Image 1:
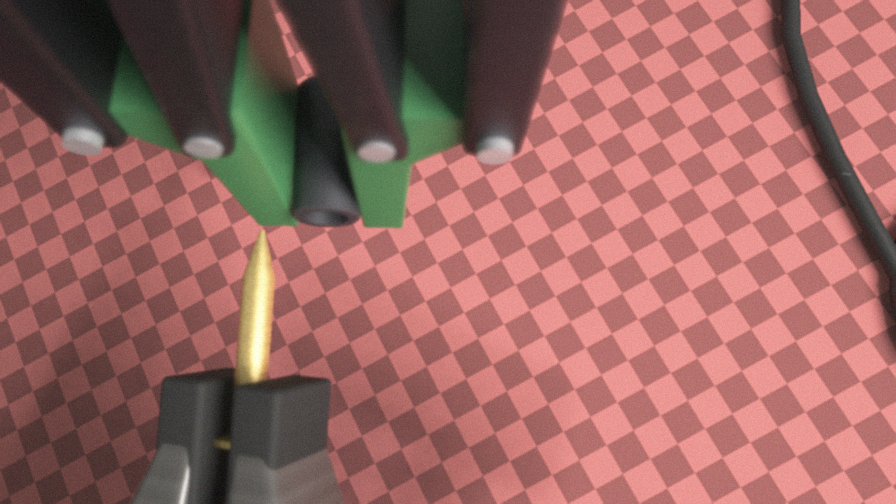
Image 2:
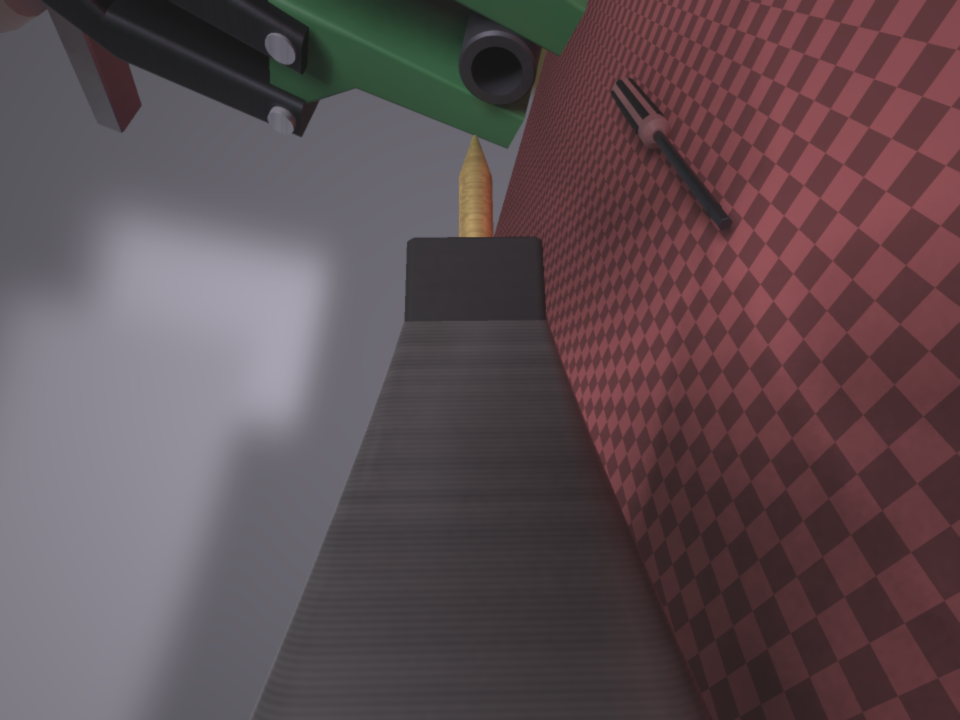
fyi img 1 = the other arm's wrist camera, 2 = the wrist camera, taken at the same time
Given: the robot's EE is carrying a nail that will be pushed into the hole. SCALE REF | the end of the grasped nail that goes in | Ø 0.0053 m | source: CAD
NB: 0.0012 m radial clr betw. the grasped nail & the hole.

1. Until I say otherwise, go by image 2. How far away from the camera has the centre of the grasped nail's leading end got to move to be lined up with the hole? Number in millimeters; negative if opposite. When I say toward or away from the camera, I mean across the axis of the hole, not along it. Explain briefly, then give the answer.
Image 2: tip at (474, 136), hole at (496, 72)
Image 1: tip at (262, 230), hole at (326, 218)
Let g be the gap along the axis, d the offset away from image 2's camera, and s the offset to the right in image 2
s ≈ -1.3 mm
In image 2 it looks 9.8 mm out along the axis: 0.6 g + 0.8 d + 0.01 s = 9.8
In image 1 it looks 2.5 mm out along the axis: 0.96 g + 0.1 d + 0.27 s = 2.5
Solving: g = 1.8 mm, d = 10.9 mm
Answer: -10.9
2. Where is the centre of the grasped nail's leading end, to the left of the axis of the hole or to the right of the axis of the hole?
left
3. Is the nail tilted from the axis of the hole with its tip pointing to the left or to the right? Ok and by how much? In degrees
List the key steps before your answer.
Tip at (474, 136)
10 mm back along its center line: (475, 189)
If it were straight, that would be at (465, 183)
The difference has a component of 11.3 px to the right
At about 6.38 px/mm, that's 11.3 / 6.38 = 1.8 mm
Its tail end leans asin(1.8 / 10) = 10° that way, so its tip points to the left
Answer: 10 degrees left
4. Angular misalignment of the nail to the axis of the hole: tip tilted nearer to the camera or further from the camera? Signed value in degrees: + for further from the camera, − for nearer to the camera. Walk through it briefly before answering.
Tip at (474, 136)
10 mm back along its center line: (475, 189)
If it were straight, that would be at (465, 183)
The difference has a component of 4.6 px further from the camera
At about 4.53 px/mm, that's 4.6 / 4.53 = 1.0 mm
Its tail end leans asin(1.0 / 10) = 6° that way, so its tip points nearer to the camera
Answer: -6
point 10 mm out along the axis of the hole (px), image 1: (324, 276)
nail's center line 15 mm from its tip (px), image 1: (255, 319)
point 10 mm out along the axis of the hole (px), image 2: (487, 120)
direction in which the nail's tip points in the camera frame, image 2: [-0.01, -0.96, 0.29]
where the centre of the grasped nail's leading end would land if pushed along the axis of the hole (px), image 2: (476, 128)
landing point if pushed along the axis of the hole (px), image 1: (263, 219)
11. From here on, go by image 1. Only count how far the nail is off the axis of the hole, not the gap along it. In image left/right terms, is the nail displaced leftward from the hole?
Yes
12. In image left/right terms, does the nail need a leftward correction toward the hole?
No
